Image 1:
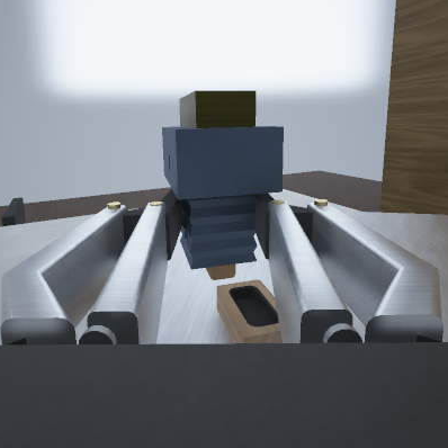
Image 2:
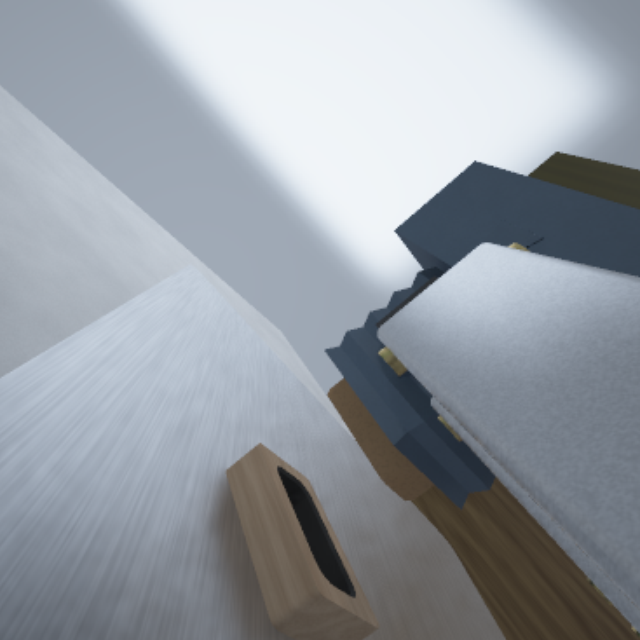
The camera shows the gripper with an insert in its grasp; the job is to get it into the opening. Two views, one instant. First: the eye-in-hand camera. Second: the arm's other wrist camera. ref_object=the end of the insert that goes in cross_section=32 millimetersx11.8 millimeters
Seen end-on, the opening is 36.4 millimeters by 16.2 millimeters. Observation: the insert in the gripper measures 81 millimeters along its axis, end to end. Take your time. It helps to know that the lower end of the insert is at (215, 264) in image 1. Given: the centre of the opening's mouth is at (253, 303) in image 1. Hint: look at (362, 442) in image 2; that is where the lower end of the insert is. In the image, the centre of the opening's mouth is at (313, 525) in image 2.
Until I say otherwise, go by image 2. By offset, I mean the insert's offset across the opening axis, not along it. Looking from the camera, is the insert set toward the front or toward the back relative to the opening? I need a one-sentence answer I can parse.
It is set toward the front.
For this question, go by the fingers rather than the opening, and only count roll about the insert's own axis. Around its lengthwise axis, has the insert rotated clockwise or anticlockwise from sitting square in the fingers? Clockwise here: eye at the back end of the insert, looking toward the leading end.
anticlockwise
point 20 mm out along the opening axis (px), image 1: (253, 269)
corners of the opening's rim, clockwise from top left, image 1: (228, 289), (254, 285), (282, 321), (251, 327)
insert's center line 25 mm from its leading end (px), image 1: (214, 216)
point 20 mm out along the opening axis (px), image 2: (368, 484)
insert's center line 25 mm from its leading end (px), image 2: (446, 378)
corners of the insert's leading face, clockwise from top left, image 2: (325, 392), (347, 413), (407, 503), (382, 481)
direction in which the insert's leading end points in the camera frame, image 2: [-0.72, 0.66, 0.18]
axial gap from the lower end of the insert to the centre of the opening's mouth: 29.1 mm
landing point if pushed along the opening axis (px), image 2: (273, 512)
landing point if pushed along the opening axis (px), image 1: (216, 317)
